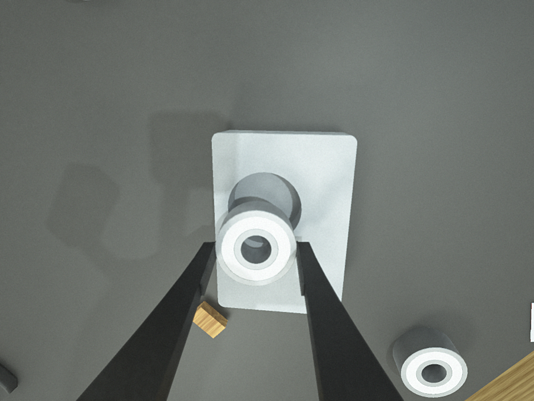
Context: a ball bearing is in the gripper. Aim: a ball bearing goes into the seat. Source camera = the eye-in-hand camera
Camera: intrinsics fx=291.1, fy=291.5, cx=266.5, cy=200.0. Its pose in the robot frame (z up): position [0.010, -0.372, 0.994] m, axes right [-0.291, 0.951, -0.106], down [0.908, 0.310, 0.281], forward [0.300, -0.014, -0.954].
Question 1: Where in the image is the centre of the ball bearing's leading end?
[256, 236]
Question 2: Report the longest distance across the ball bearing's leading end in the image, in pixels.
73 px
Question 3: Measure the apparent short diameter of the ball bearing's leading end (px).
68 px
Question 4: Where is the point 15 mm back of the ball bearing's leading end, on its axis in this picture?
[256, 246]
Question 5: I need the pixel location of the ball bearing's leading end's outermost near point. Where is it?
[268, 202]
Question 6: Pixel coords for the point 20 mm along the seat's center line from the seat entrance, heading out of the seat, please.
[259, 221]
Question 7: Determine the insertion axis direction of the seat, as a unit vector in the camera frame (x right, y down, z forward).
[0.11, -0.28, 0.95]
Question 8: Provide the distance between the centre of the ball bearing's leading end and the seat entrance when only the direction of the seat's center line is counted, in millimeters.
3.3 mm
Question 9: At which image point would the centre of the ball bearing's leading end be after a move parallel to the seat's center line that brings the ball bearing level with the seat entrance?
[257, 233]
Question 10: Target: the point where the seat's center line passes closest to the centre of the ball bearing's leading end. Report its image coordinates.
[263, 210]
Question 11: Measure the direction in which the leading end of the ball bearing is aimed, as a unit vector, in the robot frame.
[0.07, -0.11, -0.99]
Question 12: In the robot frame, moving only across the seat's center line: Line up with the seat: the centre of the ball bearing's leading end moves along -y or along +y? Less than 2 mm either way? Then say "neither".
neither
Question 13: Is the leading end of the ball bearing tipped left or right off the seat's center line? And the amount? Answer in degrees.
Left, 6 degrees
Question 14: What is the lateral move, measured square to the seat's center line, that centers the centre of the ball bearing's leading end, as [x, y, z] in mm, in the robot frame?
[-16.1, -0.6, 0.0]
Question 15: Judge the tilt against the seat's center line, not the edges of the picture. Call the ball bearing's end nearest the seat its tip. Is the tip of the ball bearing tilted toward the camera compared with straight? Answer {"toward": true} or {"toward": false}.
{"toward": false}
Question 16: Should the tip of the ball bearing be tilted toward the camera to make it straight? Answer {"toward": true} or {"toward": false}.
{"toward": true}
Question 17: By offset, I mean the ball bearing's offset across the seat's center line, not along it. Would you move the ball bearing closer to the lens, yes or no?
Yes
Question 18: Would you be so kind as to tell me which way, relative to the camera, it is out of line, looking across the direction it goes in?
Away from the camera
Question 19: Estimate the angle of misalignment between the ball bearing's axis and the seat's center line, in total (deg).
8 degrees
